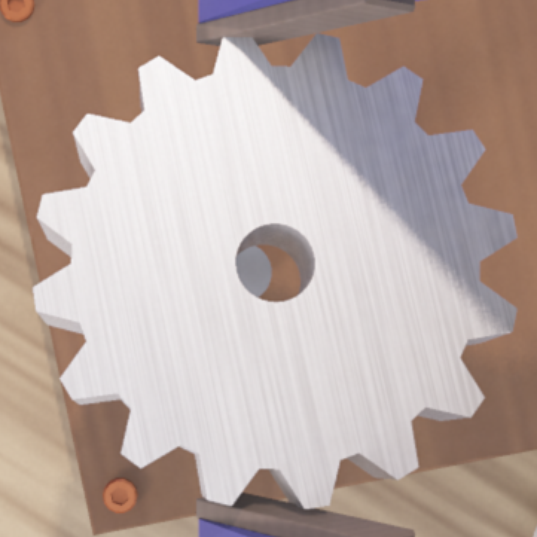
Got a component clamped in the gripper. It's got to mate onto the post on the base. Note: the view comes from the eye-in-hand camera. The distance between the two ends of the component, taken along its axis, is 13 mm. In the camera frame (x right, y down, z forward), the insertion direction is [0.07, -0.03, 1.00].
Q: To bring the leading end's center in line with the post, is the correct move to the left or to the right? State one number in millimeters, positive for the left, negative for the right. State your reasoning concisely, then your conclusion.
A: Leading end at [263, 280], post at [241, 272]
Gap along the axis ≈ 20.5 mm
Pushed straight on, it lands at [258, 275]
Its miss has a component of 16.7 px to the right
Scale that way ≈ 7.77 px/mm
Offset = 16.7 / 7.77 = 2.1 mm
So: 2.1
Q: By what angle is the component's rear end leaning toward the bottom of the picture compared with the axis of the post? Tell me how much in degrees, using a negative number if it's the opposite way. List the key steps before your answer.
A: Leading end at [263, 280]
10 mm back along its center line: [272, 267]
If it were straight, that would be at [267, 283]
The difference has a component of 16.6 px toward the top of the picture
At about 9.55 px/mm, that's 16.6 / 9.55 = 1.7 mm
Its rear end leans asin(1.7 / 10) = 10° that way, so its leading end points toward the bottom of the picture
So: -10
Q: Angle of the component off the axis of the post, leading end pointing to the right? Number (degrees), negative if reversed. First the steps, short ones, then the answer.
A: Leading end at [263, 280]
10 mm back along its center line: [272, 267]
If it were straight, that would be at [267, 283]
The difference has a component of 5.1 px to the right
At about 9.6 px/mm, that's 5.1 / 9.6 = 0.5 mm
Its rear end leans asin(0.5 / 10) = 3° that way, so its leading end points to the left
So: -3
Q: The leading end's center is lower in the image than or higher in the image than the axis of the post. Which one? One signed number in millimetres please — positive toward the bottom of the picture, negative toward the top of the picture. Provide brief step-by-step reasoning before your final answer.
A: Leading end at [263, 280], post at [241, 272]
Gap along the axis ≈ 20.5 mm
Pushed straight on, it lands at [258, 275]
Its miss has a component of 2.6 px toward the bottom of the picture
Scale that way ≈ 7.74 px/mm
Offset = 2.6 / 7.74 = 0.3 mm
So: 0.3
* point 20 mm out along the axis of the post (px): [244, 277]
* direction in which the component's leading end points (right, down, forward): [0.01, 0.15, 0.99]
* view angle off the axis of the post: 2 degrees
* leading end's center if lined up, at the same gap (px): [244, 277]
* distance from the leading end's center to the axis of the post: 2.2 mm
